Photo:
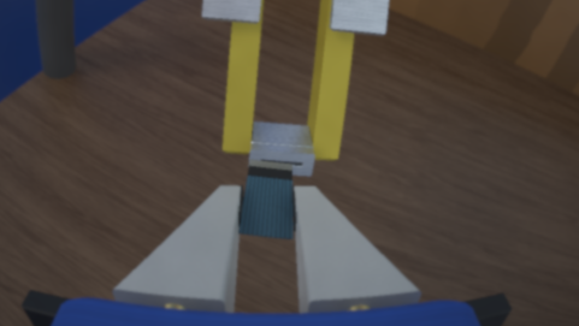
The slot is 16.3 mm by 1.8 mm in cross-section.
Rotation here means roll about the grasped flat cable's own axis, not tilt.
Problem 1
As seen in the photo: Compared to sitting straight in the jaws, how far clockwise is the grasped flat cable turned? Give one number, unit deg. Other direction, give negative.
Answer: 6
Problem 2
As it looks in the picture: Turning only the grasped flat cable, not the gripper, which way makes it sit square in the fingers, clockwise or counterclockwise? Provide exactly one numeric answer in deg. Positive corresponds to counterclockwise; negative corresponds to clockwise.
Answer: 6
